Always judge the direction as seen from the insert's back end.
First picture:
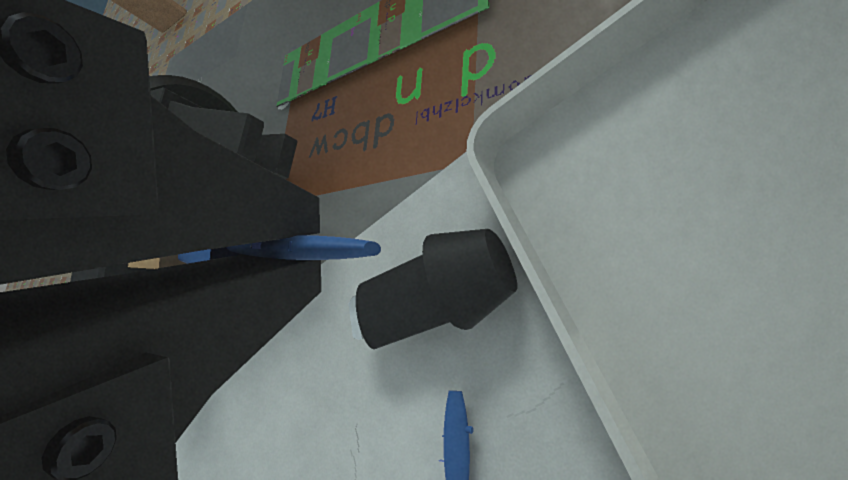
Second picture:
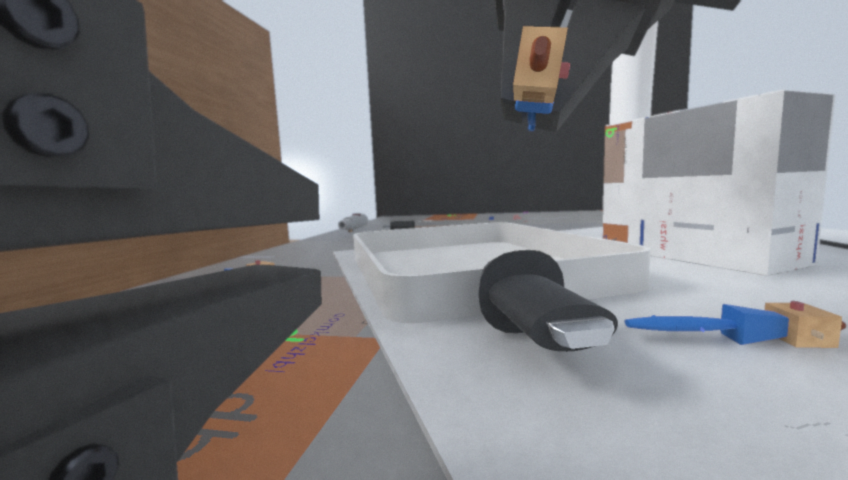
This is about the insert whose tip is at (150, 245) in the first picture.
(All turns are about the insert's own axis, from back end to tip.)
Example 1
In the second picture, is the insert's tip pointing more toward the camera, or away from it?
toward

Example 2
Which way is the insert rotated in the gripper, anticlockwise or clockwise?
clockwise

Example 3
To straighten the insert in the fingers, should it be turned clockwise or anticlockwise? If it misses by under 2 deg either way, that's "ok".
anticlockwise
